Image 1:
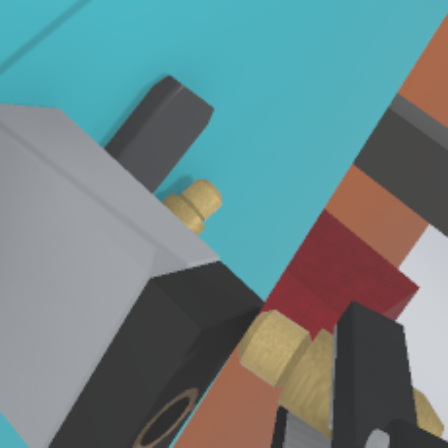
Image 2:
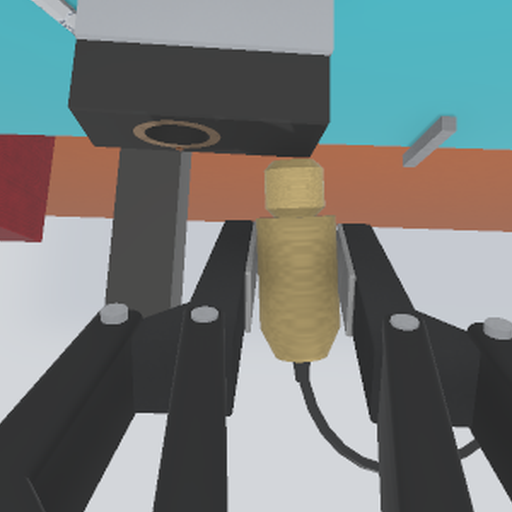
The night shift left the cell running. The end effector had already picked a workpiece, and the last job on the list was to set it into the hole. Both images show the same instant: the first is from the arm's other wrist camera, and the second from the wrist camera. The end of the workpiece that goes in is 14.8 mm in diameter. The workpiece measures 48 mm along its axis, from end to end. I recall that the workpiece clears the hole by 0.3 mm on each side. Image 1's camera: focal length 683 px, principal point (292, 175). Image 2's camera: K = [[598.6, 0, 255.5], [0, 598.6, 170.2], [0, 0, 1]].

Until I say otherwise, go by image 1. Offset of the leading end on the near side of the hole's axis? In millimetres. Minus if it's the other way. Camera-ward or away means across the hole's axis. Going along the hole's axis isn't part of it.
+9.9

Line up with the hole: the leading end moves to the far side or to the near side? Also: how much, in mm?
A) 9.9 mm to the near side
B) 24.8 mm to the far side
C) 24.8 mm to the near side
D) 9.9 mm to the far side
D

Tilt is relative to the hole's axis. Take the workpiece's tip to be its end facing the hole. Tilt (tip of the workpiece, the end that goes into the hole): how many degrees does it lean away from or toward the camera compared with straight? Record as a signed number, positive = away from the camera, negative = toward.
-6°

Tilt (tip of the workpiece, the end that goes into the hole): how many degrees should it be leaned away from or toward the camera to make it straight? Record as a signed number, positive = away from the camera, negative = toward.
6°

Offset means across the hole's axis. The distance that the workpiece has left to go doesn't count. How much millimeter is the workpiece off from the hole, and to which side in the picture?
27.9 mm to the right

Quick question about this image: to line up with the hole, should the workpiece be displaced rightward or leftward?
It should be displaced leftward.

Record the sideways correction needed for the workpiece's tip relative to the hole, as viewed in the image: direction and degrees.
Right, 10°

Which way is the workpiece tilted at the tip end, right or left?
Left
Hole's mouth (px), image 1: (165, 421)
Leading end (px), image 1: (250, 331)
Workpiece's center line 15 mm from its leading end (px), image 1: (304, 367)
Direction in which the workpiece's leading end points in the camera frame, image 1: [-0.84, -0.50, 0.21]
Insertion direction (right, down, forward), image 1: [-0.72, -0.59, 0.35]
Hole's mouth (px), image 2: (177, 135)
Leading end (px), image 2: (293, 160)
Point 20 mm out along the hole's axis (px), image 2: (171, 219)
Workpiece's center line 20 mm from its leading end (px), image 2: (296, 241)
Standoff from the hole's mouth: 2.4 mm
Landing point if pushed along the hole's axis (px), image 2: (293, 151)
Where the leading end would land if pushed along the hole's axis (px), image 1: (243, 324)
